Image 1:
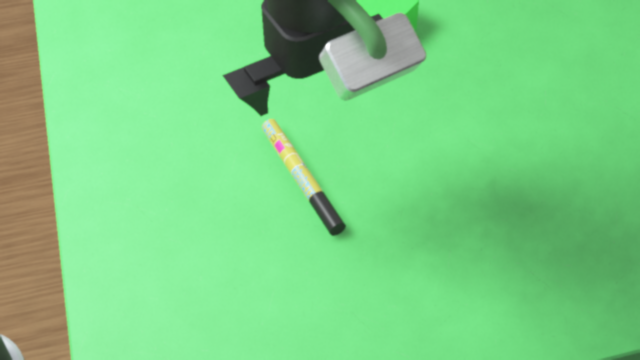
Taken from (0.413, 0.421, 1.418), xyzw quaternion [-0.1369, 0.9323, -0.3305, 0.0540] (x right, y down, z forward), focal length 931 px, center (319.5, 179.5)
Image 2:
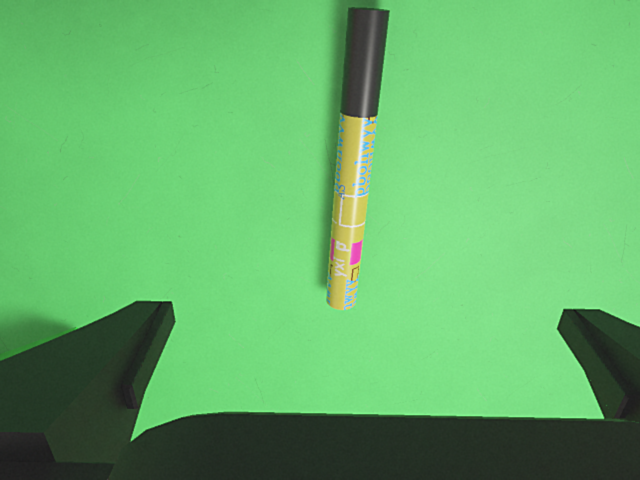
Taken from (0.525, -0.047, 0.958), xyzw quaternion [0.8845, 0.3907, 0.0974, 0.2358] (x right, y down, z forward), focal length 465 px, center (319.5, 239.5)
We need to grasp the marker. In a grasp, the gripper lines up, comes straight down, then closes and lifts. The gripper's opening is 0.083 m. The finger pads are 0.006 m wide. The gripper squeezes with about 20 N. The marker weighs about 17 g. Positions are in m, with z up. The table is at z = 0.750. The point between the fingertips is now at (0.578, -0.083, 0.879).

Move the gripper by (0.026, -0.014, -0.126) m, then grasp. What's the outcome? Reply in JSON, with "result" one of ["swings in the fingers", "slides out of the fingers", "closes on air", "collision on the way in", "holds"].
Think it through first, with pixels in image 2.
Open fingertips: (274, 194) and (446, 197)
Their height above the table: 0.003 m
Way in: clear.
The fingers overlap it by 0.013 m from their tips.
Width at the pads: 0.015 m
Once gripped, the pads press on it head-on.
Weight: about 17 g
Center of mass: (352, 177), 0.011 m horizontally from the middle of where it's gripped
The pads can hold that.
Answer: {"result": "holds"}
